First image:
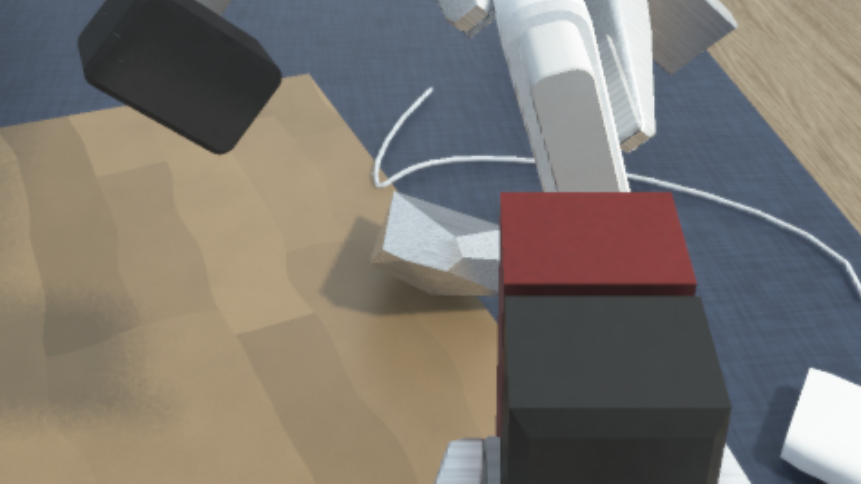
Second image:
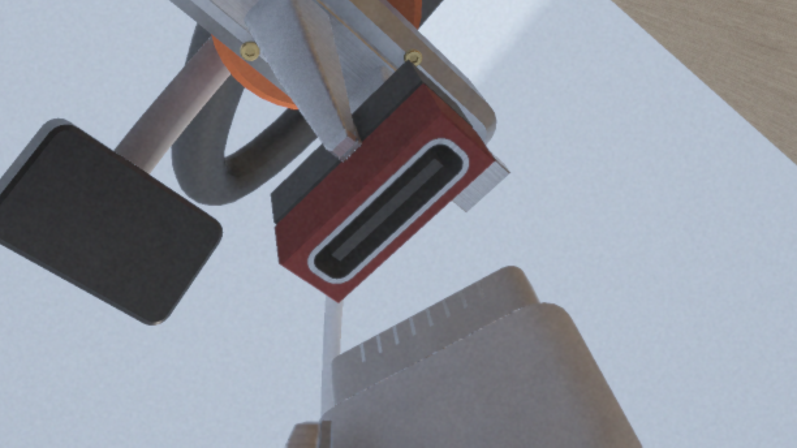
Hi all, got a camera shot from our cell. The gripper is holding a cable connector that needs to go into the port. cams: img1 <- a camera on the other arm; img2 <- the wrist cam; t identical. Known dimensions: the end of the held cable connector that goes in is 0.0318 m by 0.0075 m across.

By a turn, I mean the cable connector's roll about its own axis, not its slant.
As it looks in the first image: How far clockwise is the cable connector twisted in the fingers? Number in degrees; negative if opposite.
30.5

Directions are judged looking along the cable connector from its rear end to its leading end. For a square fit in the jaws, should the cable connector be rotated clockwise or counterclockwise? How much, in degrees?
Clockwise, 30.5 degrees

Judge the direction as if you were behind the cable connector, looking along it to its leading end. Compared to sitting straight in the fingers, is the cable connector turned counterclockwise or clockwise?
Counterclockwise

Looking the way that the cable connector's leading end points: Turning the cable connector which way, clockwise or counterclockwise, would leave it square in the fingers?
Clockwise
